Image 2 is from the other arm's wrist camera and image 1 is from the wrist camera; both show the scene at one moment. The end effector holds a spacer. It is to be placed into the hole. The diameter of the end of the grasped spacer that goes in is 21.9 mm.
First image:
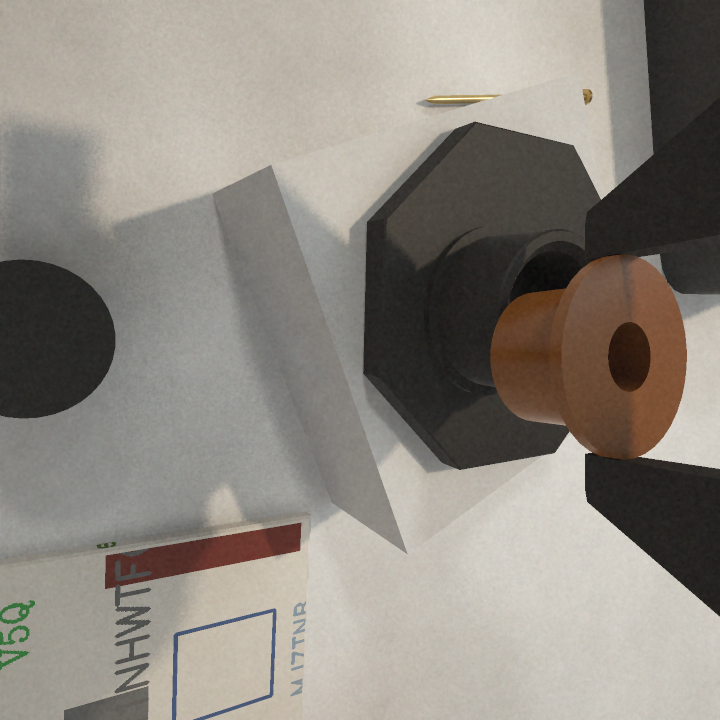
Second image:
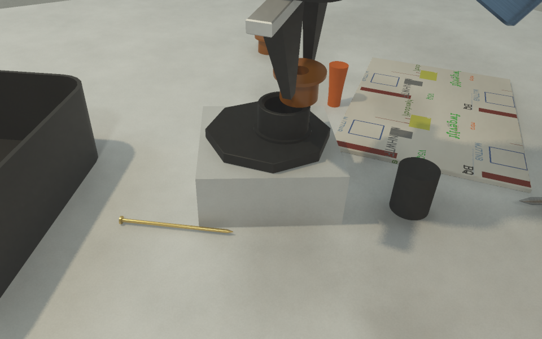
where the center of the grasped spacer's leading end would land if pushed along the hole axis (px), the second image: [298, 99]
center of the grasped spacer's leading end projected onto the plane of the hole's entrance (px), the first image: [532, 356]
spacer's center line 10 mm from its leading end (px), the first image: [588, 356]

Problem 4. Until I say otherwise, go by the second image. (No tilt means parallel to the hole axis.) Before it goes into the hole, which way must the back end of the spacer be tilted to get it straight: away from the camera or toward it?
The back end must be tilted 6° away from the camera.

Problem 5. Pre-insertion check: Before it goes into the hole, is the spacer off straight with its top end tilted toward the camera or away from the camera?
Its top end is tilted 6° toward the camera.
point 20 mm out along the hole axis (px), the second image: [286, 68]
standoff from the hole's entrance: 1.3 mm
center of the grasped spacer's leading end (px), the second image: [298, 97]

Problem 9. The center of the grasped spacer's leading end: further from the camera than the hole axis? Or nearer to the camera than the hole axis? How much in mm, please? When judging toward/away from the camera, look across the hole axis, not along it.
further, 5.4 mm
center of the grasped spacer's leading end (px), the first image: [537, 356]
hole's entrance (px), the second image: [284, 102]
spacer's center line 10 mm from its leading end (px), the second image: [299, 81]
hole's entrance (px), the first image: [559, 314]
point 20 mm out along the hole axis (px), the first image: [670, 319]

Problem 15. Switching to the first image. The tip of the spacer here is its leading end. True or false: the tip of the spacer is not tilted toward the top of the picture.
True

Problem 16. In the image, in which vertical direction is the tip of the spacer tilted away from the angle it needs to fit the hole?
Down
